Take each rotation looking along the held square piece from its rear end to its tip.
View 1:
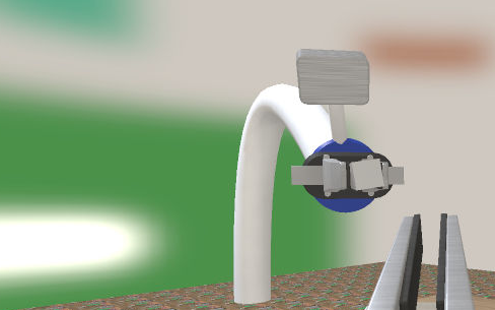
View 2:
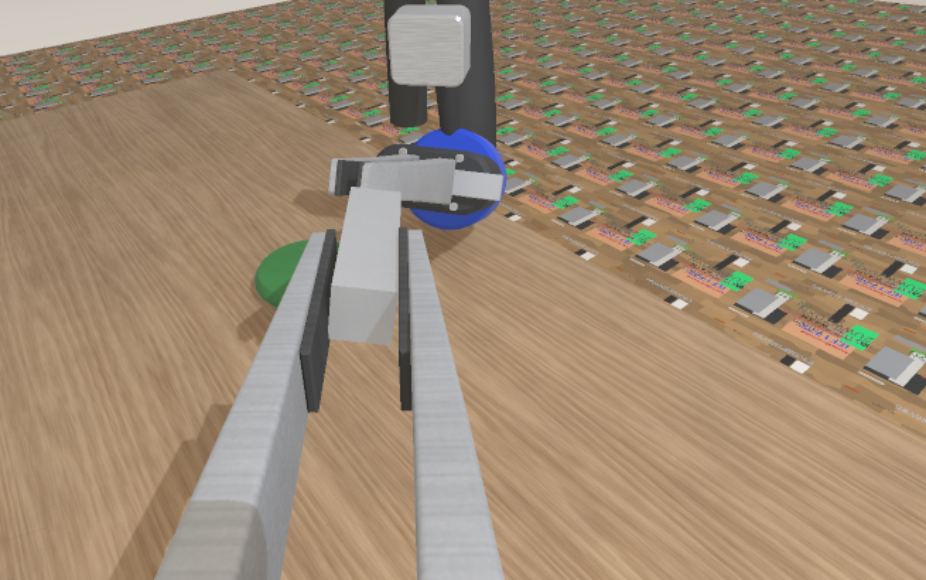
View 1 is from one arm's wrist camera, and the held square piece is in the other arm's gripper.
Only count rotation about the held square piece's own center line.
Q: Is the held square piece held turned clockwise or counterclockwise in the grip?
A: Clockwise
